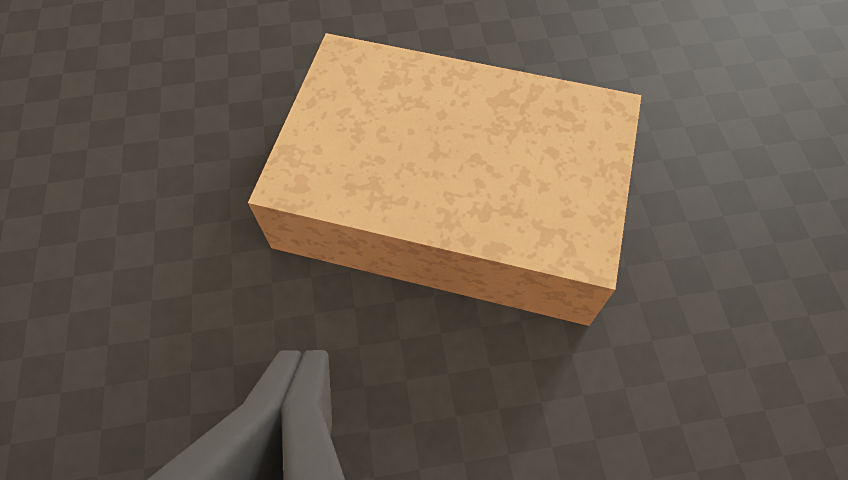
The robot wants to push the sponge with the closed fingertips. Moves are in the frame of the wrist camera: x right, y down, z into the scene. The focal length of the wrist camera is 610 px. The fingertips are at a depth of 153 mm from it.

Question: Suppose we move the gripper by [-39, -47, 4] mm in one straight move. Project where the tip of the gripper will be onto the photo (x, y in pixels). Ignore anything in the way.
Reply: [155, 202]

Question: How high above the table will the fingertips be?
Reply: 27 mm

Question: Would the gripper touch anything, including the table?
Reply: No

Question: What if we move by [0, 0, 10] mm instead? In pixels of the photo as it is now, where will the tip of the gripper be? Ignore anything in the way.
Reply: [311, 380]

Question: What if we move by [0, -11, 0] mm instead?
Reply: [305, 346]

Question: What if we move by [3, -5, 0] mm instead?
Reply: [318, 371]

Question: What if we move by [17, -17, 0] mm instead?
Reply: [372, 320]
